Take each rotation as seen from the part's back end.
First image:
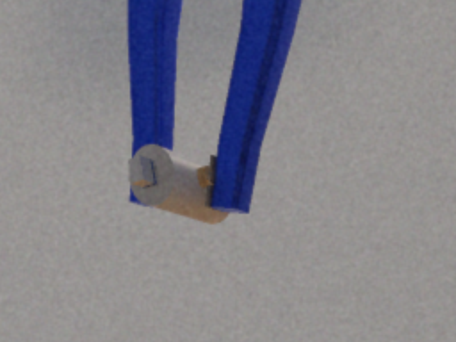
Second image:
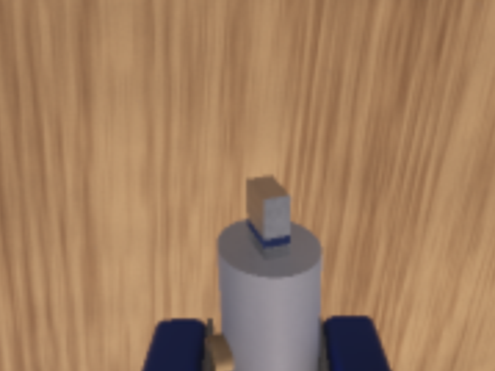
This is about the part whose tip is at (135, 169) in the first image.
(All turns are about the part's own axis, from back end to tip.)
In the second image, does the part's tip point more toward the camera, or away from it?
Toward

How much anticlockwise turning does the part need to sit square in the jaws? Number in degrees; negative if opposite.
+19
